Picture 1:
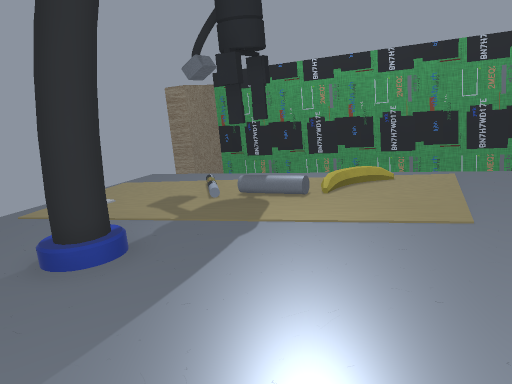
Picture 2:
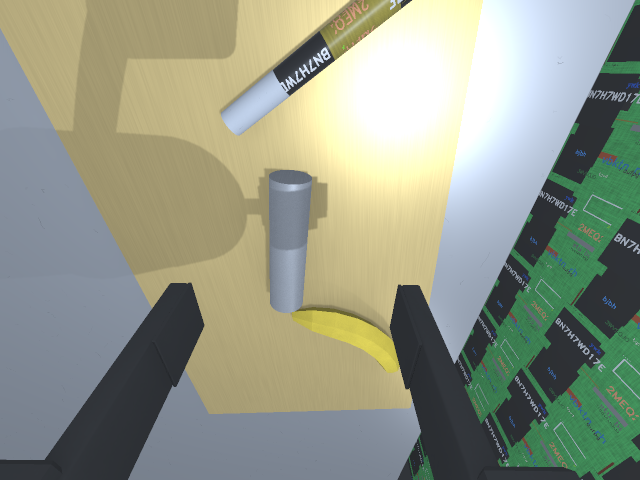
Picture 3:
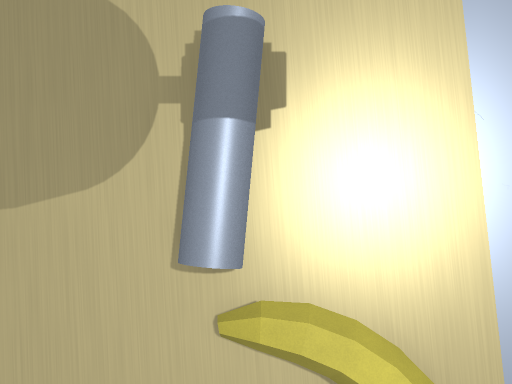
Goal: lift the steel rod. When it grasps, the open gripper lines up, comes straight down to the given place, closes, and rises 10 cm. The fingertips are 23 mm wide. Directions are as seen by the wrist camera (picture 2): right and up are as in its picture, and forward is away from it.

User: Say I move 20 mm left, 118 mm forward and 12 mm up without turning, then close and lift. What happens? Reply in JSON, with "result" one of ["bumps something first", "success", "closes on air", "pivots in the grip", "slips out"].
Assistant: {"result": "success"}

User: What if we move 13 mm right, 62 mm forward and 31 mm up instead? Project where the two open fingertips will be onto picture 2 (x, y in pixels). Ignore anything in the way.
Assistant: (263, 231) and (388, 232)

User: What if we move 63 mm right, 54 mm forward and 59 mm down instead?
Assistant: (344, 382) and (475, 384)
